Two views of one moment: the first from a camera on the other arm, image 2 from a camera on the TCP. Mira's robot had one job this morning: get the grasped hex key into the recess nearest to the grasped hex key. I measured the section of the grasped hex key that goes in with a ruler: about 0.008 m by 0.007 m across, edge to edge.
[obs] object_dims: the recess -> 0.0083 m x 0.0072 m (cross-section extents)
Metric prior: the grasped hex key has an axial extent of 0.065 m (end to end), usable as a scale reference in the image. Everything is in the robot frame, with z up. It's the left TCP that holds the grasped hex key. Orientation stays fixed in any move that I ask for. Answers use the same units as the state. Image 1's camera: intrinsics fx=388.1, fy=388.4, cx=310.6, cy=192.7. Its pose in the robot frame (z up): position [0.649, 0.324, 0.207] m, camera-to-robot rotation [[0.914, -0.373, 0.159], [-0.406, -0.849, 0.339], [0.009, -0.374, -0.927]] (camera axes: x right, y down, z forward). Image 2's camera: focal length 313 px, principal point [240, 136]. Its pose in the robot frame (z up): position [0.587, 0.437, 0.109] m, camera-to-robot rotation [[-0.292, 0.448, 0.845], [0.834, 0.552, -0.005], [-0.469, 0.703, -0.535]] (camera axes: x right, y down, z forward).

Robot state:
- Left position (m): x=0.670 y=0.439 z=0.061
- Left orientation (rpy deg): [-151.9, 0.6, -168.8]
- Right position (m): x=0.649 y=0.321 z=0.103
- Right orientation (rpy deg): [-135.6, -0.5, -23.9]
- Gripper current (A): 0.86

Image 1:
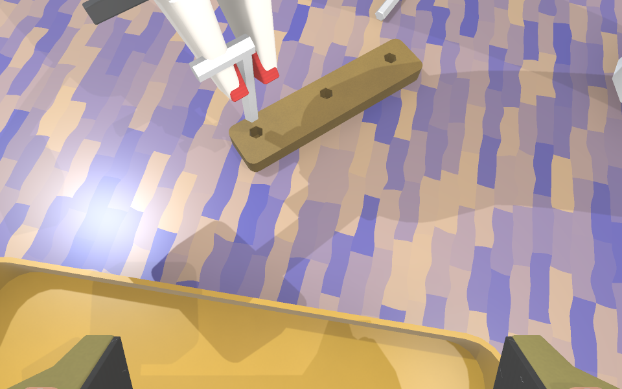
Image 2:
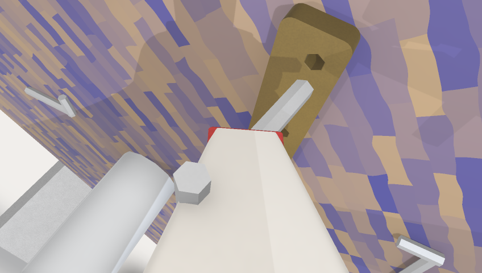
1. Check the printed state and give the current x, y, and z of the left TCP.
x=0.670 y=0.439 z=0.061

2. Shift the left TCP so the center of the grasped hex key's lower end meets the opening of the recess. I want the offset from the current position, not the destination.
x=0.000 y=-0.002 z=-0.014

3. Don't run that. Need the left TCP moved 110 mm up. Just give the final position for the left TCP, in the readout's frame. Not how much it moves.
x=0.670 y=0.439 z=0.171
